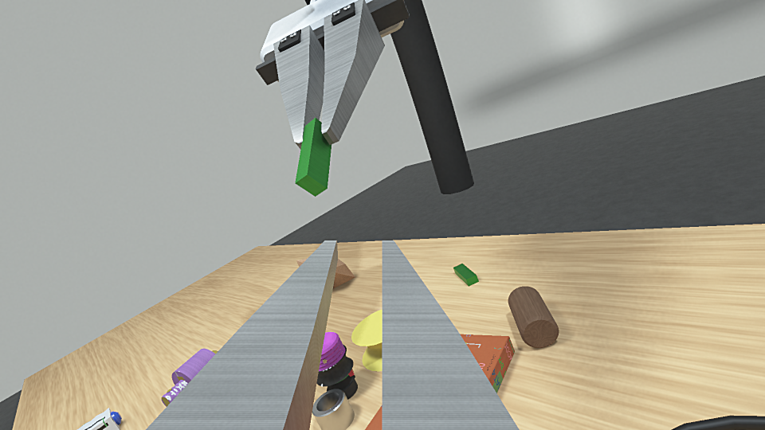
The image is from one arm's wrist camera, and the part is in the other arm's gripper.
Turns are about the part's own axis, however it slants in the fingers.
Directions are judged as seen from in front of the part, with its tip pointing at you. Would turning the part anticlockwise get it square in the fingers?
no

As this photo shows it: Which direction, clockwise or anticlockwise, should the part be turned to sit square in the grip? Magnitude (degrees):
17° clockwise
